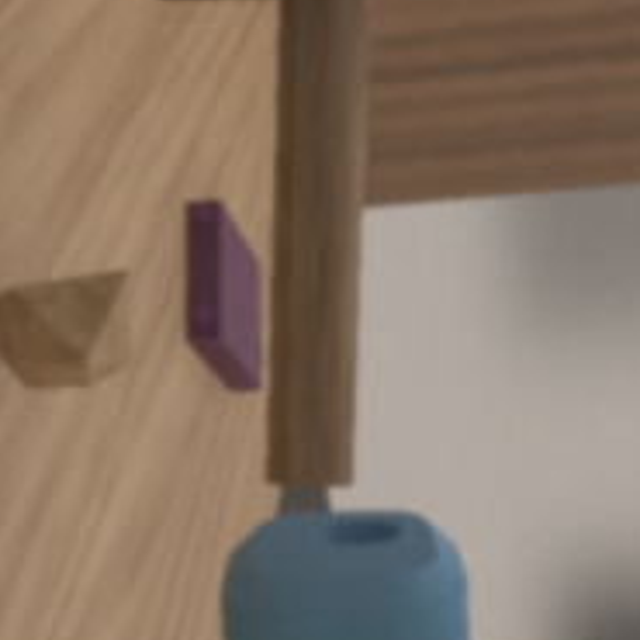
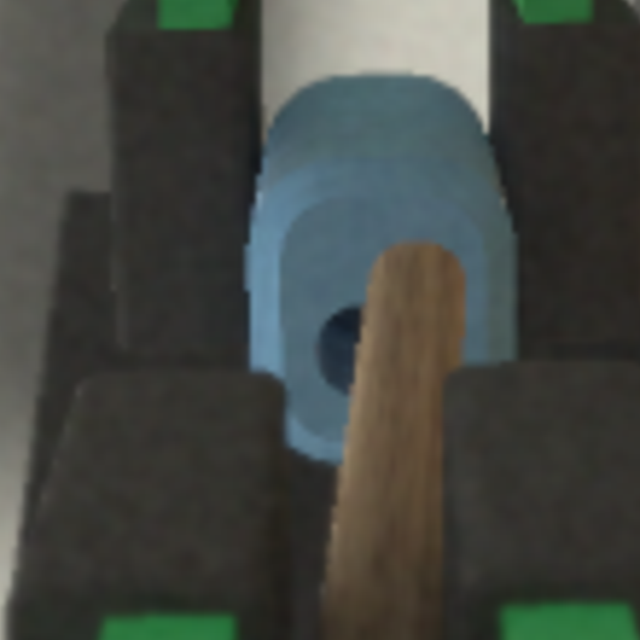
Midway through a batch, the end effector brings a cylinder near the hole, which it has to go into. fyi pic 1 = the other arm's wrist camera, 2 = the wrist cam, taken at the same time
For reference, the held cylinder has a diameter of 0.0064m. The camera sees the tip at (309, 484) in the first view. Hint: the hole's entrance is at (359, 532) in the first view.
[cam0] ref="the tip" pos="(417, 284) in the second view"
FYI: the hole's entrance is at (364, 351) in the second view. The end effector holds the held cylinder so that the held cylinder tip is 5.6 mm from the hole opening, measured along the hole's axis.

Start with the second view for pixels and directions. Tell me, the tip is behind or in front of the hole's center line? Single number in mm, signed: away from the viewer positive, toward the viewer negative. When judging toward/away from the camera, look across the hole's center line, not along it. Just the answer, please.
-6
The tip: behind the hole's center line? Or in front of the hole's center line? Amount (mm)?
In front, 6 mm
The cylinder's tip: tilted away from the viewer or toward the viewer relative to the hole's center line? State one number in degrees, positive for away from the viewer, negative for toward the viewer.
-10
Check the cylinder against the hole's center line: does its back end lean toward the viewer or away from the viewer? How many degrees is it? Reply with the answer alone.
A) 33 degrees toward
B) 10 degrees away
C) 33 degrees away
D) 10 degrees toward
B
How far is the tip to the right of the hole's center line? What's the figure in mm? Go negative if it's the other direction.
4
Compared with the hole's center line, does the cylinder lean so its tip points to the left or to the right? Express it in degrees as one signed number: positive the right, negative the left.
5
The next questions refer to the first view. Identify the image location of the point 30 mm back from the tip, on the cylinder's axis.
(322, 61)
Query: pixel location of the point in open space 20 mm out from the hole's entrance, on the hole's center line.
(348, 273)
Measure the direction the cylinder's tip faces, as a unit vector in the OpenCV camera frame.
[-0.03, 1.00, 0.07]
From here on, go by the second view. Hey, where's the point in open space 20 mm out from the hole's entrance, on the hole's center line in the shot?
(366, 454)
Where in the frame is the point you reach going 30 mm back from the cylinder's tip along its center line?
(392, 538)
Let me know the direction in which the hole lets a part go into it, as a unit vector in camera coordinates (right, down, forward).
[-0.05, -0.18, 0.98]
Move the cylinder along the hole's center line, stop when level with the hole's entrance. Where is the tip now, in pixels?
(415, 261)
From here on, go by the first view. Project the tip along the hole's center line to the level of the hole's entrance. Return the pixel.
(312, 558)
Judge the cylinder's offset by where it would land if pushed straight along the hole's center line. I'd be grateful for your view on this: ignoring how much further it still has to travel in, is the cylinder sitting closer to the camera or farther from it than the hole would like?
closer
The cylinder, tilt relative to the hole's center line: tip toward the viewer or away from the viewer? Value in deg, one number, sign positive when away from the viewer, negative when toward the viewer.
-10
